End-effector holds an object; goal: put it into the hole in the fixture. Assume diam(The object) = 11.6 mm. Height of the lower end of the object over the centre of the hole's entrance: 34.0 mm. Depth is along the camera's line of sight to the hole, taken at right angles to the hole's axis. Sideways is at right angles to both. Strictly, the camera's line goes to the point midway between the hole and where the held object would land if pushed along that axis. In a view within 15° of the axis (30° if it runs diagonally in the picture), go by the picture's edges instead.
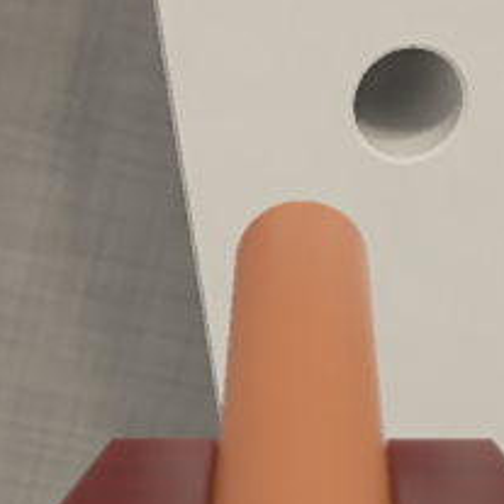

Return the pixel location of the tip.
(301, 263)
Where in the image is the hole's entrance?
(409, 105)
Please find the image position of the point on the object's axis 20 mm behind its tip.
(301, 373)
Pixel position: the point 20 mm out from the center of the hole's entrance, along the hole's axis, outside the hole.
(451, 174)
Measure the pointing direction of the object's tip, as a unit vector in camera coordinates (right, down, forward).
[0.00, -0.55, 0.83]
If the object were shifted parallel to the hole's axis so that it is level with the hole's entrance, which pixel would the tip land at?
(255, 130)
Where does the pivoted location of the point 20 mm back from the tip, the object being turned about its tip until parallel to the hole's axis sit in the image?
(339, 372)
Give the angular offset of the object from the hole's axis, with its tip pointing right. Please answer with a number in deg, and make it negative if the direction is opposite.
7
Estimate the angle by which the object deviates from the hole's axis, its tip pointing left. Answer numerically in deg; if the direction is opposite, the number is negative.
-7
